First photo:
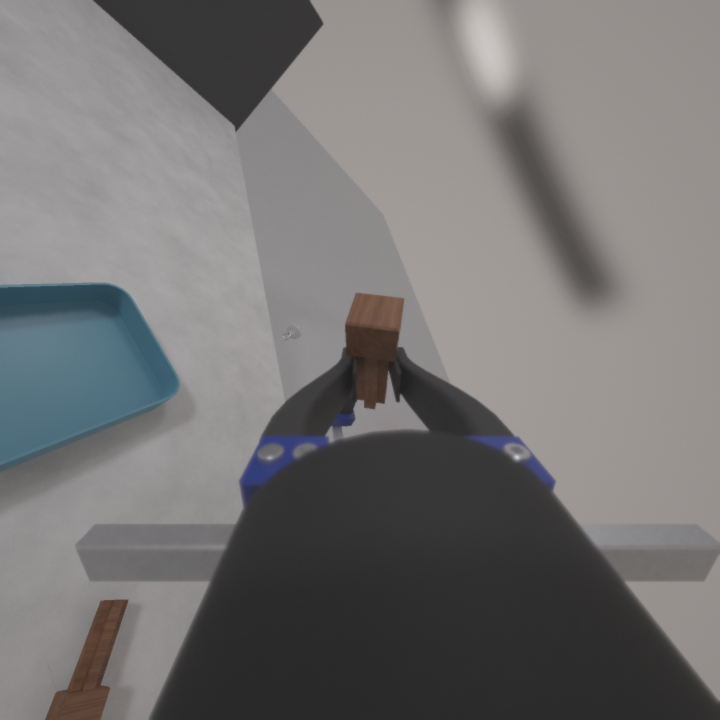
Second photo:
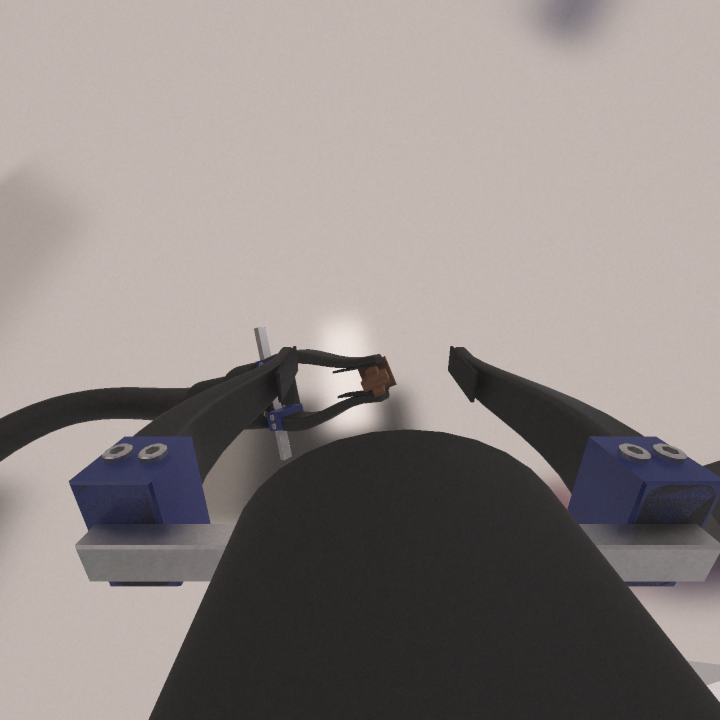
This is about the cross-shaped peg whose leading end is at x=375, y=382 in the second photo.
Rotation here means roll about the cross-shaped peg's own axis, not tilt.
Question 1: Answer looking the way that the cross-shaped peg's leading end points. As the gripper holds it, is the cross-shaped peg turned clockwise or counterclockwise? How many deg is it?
Clockwise, 11°
